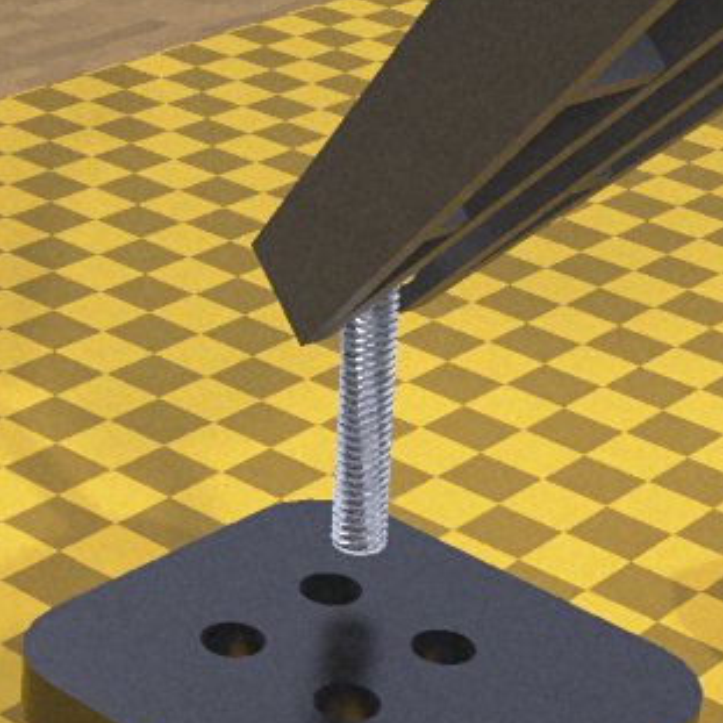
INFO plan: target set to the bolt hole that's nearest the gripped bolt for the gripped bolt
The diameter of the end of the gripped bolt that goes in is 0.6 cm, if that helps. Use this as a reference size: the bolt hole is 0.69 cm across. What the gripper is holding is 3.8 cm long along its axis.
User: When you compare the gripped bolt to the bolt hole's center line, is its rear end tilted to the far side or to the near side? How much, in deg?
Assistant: Near side, 2 degrees
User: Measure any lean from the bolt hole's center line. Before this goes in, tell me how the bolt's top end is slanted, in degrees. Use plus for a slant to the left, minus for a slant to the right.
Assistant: +2°
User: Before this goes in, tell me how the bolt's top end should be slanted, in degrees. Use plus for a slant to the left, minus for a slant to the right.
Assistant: -2°
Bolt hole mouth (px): (330, 588)
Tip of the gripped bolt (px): (358, 543)
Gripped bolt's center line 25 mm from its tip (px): (369, 333)
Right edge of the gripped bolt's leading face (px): (385, 545)
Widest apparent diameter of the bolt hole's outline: 64 px
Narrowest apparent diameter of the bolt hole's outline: 32 px
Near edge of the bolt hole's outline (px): (328, 605)
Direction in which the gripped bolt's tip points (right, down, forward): [-0.02, 0.91, 0.41]
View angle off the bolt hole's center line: 60 degrees
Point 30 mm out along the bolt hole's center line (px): (354, 336)
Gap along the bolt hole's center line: 5 mm
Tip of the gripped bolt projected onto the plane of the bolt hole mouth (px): (354, 586)
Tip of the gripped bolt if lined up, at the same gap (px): (334, 545)
